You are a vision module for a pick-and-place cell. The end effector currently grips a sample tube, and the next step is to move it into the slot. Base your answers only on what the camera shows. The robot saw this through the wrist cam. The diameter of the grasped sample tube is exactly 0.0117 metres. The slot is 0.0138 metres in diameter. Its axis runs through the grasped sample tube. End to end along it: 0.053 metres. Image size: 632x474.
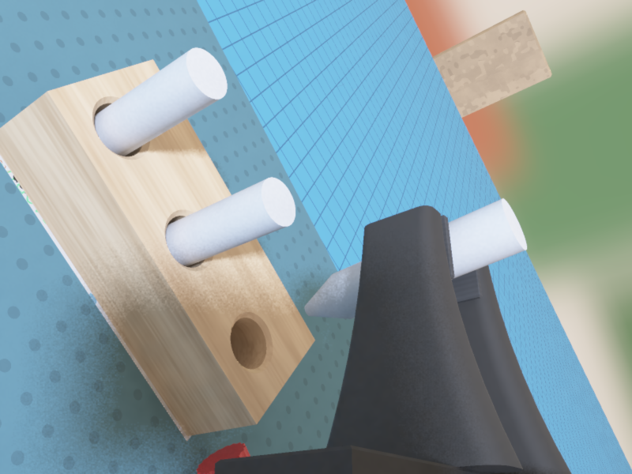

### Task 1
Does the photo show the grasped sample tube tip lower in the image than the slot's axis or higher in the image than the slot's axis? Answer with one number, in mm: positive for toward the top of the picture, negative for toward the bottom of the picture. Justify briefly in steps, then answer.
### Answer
Leading end at [308, 310], slot at [252, 342]
Gap along the axis ≈ 19.5 mm
Pushed straight in, it lands at [250, 327]
Its miss has a component of 14.8 px toward the top of the picture
Scale that way ≈ 3.82 px/mm
Offset = 14.8 / 3.82 = 3.9 mm
Answer: +3.9
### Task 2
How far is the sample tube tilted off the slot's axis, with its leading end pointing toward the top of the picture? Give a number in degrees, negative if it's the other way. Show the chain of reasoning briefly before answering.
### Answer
Leading end at [308, 310]
50 mm back along its center line: [498, 230]
If it were straight, that would be at [501, 254]
The difference has a component of 24.2 px toward the top of the picture
At about 4.87 px/mm, that's 24.2 / 4.87 = 5.0 mm
Its rear end leans asin(5.0 / 50) = 6° that way, so its leading end points toward the bottom of the picture
Answer: -6
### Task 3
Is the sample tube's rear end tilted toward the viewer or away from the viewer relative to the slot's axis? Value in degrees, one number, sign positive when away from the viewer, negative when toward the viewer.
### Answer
+5
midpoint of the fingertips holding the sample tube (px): [426, 237]
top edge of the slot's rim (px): [245, 316]
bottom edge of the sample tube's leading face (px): [310, 316]
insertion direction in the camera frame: [-0.79, 0.29, 0.54]
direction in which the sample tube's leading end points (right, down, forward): [-0.81, 0.39, 0.45]
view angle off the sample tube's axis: 60°
